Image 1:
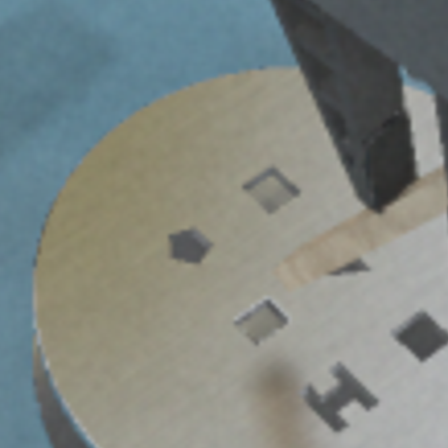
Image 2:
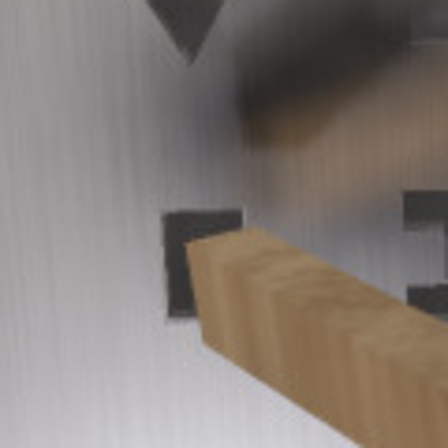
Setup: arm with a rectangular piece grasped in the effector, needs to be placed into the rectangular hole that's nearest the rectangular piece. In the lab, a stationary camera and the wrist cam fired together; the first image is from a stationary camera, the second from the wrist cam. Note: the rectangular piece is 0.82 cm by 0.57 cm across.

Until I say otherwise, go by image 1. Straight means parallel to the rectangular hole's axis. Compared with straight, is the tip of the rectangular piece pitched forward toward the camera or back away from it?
The tip is pitched back away from the camera.
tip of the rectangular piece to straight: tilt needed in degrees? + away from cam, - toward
-18°
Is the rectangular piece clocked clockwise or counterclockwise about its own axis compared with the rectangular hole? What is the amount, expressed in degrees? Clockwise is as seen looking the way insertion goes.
counterclockwise, 6°
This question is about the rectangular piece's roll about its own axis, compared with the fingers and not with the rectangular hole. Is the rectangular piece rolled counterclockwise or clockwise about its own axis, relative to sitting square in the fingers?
counterclockwise
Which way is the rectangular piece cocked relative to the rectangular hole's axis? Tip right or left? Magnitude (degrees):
left, 18°
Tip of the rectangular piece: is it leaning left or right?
Left.
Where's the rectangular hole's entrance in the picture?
[262, 320]
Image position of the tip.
[294, 269]
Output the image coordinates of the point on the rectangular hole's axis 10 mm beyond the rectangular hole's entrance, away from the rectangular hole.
[266, 294]
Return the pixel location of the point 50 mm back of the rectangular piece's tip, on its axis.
[393, 216]
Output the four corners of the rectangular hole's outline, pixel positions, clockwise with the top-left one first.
[234, 320], [268, 297], [290, 319], [256, 343]
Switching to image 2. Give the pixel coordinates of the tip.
[228, 284]
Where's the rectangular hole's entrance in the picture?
[205, 266]
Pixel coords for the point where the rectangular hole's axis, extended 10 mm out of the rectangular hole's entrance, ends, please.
[195, 293]
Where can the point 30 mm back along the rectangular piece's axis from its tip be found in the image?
[396, 382]
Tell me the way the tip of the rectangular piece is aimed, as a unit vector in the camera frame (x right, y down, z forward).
[-0.56, -0.25, 0.79]
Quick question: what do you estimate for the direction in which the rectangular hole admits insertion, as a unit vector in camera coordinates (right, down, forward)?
[-0.16, -0.26, 0.95]
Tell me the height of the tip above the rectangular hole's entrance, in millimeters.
20.7 mm
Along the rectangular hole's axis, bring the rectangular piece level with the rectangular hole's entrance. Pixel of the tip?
[244, 229]
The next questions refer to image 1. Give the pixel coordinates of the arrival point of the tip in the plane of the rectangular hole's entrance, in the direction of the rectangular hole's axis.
[284, 323]
